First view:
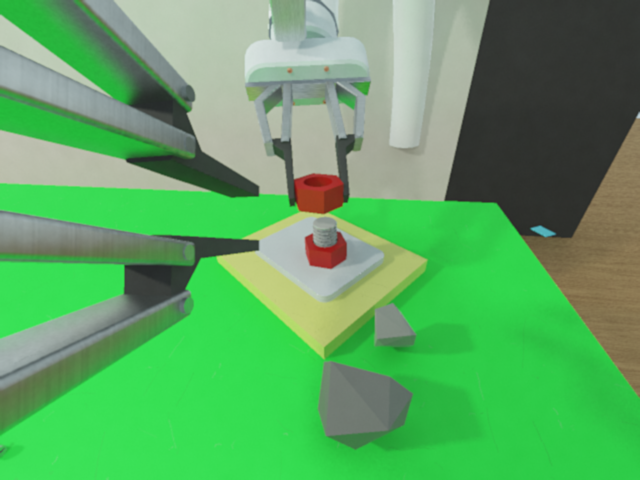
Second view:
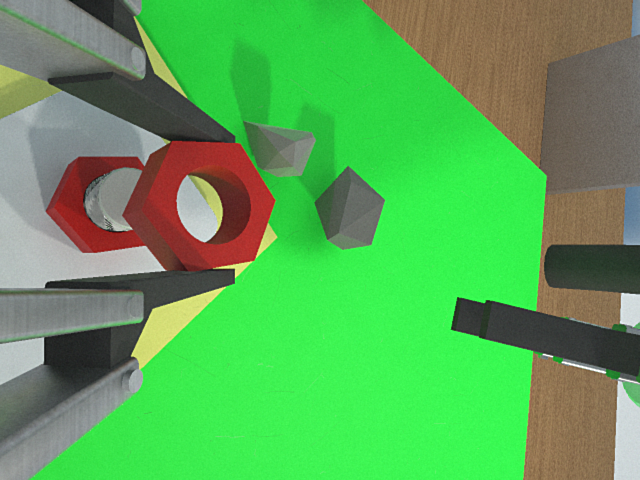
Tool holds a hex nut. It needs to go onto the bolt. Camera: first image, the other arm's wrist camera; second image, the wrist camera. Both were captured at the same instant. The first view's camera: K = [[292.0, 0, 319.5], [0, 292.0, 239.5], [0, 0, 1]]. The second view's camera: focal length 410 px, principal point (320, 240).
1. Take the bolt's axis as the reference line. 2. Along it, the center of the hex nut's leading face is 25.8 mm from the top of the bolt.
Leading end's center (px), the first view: (318, 203)
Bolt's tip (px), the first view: (324, 222)
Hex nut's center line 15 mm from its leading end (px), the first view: (318, 187)
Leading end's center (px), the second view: (190, 210)
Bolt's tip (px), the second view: (132, 198)
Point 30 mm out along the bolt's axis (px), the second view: (163, 189)
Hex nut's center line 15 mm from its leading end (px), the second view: (208, 206)
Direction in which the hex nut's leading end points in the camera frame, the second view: [-0.64, 0.03, 0.77]
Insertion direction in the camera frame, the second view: [-0.67, 0.02, 0.75]
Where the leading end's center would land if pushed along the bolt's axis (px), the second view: (161, 215)
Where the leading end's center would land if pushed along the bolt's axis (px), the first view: (319, 228)

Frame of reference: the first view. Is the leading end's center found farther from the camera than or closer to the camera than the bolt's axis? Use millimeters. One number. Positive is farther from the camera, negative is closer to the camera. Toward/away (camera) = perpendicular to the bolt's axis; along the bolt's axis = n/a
-11

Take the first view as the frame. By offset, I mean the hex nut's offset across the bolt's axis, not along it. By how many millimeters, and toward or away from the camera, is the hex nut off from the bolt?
11 mm toward the camera.

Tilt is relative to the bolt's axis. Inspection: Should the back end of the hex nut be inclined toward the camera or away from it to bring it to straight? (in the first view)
The back end should be inclined 2° toward the camera.

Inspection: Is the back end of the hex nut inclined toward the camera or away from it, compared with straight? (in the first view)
The back end is inclined 2° away from the camera.

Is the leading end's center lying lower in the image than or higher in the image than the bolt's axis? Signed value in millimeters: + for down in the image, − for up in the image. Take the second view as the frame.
9

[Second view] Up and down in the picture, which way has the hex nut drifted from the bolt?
Down
